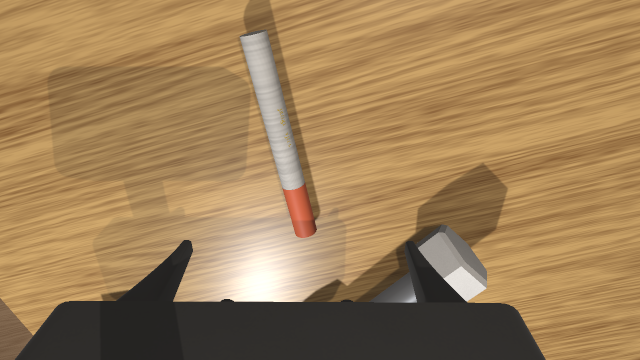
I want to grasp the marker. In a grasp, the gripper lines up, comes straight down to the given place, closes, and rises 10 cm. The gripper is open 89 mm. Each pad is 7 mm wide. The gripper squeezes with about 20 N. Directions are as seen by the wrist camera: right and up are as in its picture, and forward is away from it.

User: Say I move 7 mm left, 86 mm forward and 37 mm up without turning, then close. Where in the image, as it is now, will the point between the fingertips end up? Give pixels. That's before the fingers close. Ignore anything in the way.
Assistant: [294, 165]

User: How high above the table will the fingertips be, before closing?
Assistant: 21 mm

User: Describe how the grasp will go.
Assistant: The fingers miss it, and close on air.
